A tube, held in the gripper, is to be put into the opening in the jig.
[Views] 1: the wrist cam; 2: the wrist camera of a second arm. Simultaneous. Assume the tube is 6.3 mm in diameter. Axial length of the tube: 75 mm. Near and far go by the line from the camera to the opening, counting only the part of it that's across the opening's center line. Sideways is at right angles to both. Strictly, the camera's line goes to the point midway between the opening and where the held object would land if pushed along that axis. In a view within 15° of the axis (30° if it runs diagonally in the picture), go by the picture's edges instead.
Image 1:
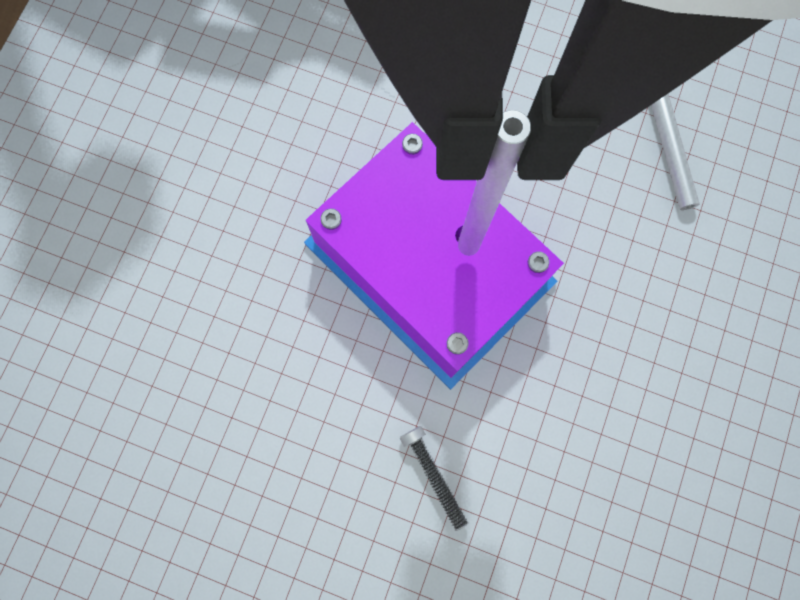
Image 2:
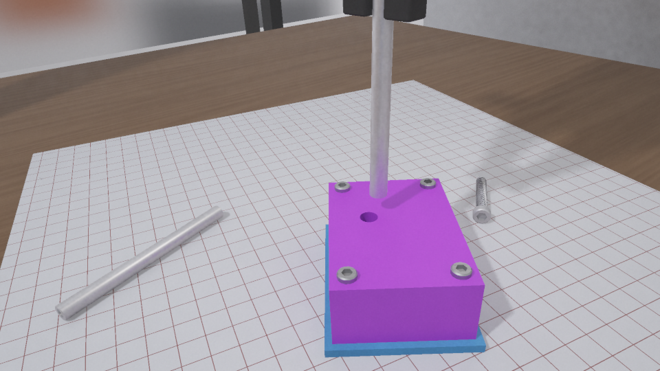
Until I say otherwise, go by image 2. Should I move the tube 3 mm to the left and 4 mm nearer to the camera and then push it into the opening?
Yes. It's already straight, so go ahead.
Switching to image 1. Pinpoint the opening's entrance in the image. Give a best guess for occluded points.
[466, 235]
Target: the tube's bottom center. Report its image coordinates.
[468, 245]
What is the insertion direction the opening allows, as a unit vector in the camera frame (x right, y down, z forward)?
[-0.01, 0.21, 0.98]
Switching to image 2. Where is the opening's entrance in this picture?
[368, 217]
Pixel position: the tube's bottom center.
[378, 194]
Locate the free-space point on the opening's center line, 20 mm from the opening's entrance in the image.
[368, 167]
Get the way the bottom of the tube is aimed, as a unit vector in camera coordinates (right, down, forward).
[0.03, 0.87, 0.50]
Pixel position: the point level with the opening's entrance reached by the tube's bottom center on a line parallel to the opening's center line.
[378, 211]
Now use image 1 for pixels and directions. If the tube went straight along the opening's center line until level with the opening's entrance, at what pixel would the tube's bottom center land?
[466, 252]
